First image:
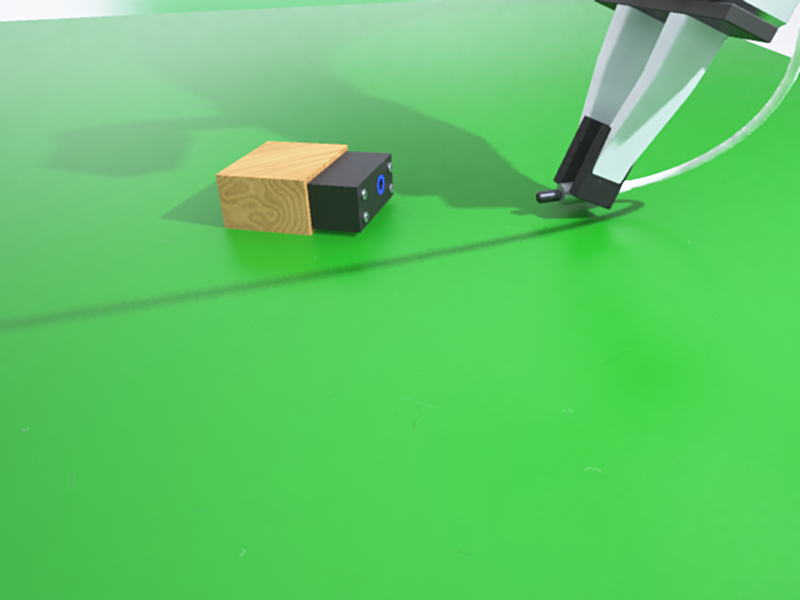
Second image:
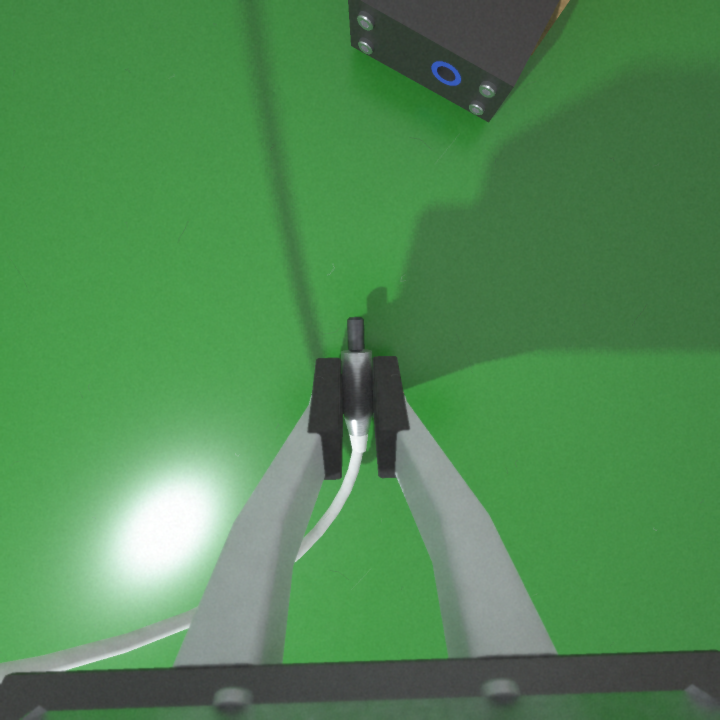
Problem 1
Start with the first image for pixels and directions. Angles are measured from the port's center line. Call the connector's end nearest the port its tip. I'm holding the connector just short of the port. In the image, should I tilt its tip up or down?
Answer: Up
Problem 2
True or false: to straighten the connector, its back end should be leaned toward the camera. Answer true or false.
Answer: true
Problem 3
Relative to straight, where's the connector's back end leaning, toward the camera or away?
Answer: It's leaning away from the camera.
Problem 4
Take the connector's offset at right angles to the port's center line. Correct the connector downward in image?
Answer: No
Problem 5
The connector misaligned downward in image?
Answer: Yes
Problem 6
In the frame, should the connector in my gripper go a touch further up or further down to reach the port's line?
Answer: up
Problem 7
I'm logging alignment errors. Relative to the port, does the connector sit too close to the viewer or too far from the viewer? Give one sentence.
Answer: It sits too far from the viewer.
